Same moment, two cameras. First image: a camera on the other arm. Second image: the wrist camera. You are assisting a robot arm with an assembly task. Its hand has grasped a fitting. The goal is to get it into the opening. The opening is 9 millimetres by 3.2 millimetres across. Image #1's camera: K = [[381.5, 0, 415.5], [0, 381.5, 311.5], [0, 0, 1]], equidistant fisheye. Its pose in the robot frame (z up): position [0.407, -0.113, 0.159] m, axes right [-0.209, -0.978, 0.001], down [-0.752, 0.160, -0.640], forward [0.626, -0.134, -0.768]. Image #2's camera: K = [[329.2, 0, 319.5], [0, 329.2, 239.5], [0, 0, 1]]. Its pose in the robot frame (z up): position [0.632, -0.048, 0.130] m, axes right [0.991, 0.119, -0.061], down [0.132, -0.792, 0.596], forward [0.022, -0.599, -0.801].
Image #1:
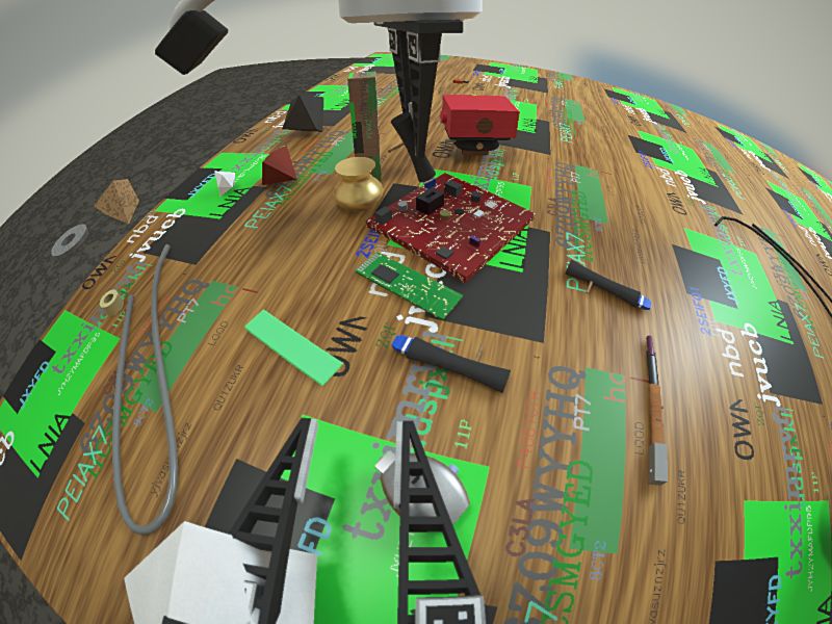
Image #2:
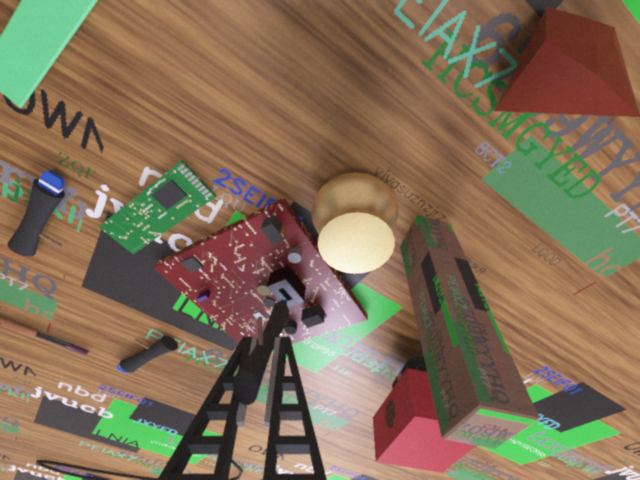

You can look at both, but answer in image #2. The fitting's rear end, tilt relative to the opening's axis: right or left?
left
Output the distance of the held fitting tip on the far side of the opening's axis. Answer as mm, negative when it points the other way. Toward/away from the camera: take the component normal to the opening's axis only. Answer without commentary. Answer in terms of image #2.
0.8
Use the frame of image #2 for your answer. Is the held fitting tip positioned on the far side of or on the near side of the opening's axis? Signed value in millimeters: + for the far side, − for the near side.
0.8
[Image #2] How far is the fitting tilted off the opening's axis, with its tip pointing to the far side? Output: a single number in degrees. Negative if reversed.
21
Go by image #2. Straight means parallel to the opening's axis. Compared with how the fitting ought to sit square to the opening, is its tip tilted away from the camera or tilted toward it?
Away from the camera
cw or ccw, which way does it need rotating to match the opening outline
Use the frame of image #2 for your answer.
ccw
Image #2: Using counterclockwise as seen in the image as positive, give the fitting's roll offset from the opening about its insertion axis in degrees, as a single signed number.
-29
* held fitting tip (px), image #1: [431, 186]
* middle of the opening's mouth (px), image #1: [430, 194]
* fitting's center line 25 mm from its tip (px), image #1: [419, 159]
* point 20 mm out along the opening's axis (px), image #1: [431, 169]
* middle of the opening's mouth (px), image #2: [285, 294]
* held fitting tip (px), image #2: [285, 304]
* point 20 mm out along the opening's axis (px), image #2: [279, 326]
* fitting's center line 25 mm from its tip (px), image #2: [272, 331]
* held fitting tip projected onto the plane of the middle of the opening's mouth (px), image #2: [286, 295]
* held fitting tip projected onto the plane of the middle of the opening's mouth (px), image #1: [431, 194]
